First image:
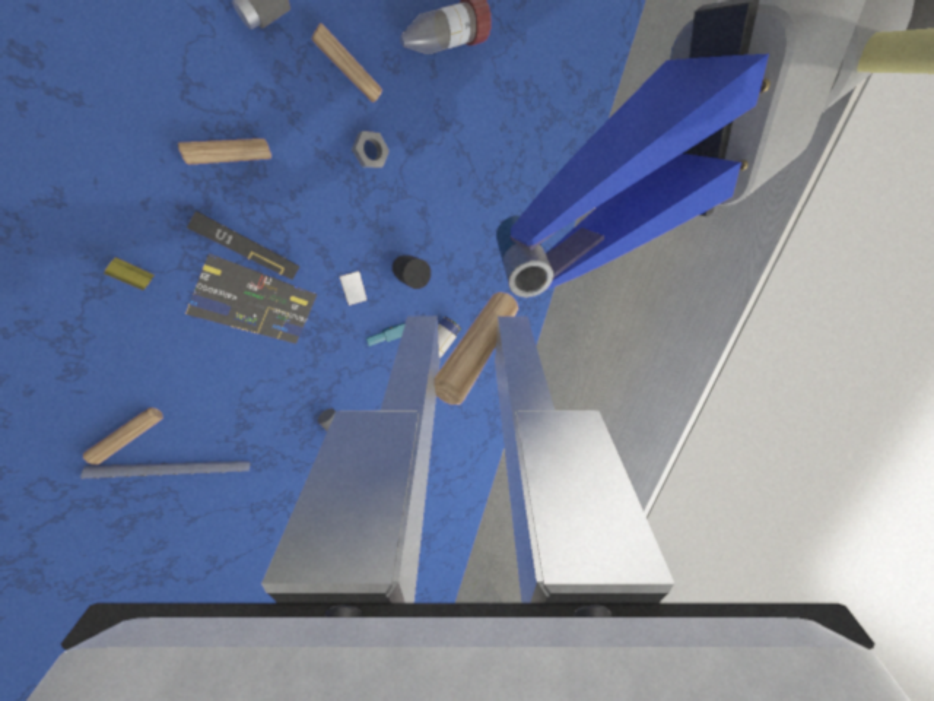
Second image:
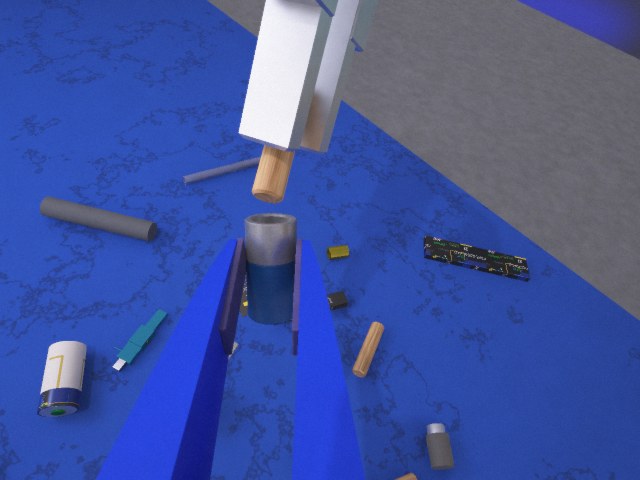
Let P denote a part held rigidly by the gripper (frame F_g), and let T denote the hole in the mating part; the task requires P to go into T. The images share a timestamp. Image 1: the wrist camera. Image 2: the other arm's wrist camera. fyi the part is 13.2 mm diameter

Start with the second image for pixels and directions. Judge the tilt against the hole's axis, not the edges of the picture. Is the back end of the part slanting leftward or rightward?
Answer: It slants rightward.

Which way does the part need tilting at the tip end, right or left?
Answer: Right

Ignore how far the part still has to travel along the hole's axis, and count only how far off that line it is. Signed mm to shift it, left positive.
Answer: -2 mm

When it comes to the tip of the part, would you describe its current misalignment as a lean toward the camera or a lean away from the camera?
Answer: Toward

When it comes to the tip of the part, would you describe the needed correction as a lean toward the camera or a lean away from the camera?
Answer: Away

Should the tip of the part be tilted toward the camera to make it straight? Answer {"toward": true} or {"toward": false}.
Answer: {"toward": false}

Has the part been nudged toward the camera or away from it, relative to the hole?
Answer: Away from it

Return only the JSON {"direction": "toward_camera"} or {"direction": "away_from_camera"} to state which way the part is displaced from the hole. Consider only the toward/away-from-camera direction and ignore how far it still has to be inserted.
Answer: {"direction": "away_from_camera"}
